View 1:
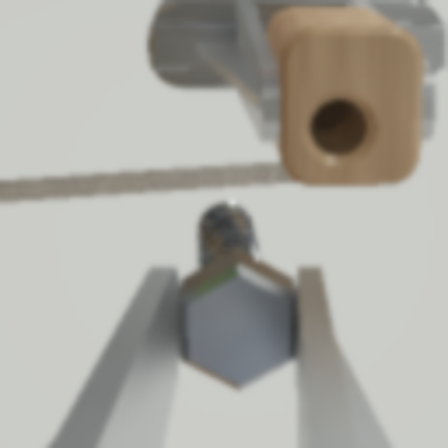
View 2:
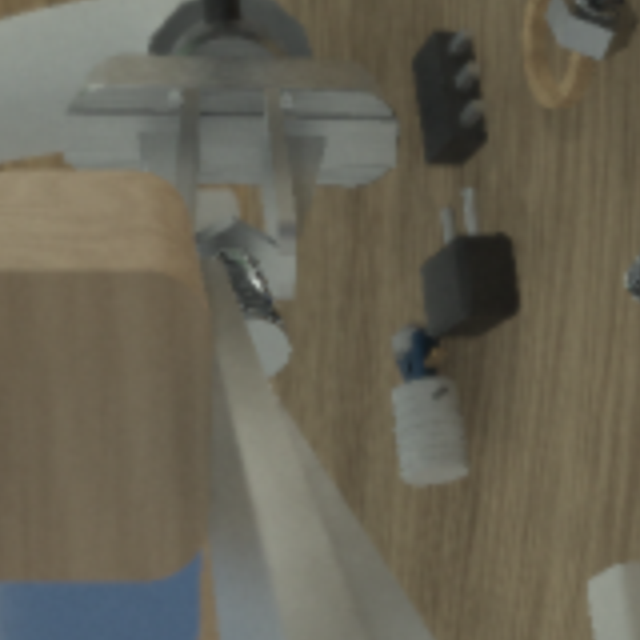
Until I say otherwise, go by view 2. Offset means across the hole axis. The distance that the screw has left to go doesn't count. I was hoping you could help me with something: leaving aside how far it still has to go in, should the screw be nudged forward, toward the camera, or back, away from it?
forward
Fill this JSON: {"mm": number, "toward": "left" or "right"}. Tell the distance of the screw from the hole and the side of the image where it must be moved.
{"mm": 25.2, "toward": "left"}
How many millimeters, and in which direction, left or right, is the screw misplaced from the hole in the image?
25.2 mm, right
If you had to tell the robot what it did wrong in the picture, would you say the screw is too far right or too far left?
I'd say it's too far right.
